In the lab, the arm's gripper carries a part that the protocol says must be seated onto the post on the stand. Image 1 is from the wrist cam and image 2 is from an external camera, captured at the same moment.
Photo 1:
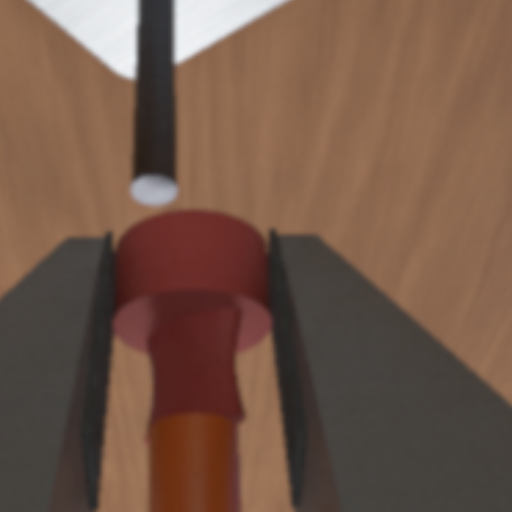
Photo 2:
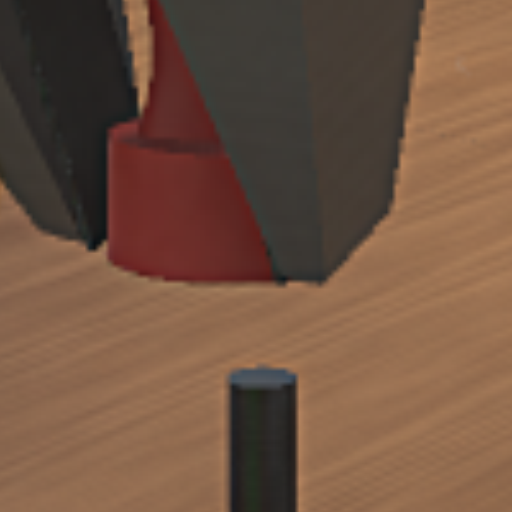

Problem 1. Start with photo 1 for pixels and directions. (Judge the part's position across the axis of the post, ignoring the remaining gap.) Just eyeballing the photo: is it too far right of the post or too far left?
It's too far right.
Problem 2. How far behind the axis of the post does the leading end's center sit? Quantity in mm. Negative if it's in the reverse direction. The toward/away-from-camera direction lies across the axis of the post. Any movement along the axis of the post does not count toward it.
0.0
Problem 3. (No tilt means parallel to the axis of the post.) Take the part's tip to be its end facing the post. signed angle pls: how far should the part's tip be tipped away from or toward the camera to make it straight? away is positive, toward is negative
+4.1°
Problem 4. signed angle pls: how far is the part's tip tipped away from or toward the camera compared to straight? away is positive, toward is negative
-4.1°
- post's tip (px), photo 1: (154,190)
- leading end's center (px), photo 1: (191,249)
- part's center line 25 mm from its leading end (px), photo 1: (194,461)
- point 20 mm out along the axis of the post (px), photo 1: (152,337)
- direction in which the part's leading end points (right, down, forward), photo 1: [0.00, -0.84, 0.54]
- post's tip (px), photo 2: (261,377)
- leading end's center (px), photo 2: (216,261)
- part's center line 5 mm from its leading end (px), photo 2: (218,197)
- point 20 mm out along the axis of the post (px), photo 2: (259,123)
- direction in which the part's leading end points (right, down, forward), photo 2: [-0.03, 0.96, 0.29]
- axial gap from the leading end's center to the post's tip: 8.5 mm
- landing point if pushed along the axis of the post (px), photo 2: (217,368)
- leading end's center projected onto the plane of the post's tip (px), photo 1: (190,190)
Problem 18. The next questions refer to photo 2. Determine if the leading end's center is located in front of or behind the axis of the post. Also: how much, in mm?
behind, 2.5 mm
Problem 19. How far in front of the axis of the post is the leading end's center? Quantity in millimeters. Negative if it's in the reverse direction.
-2.5
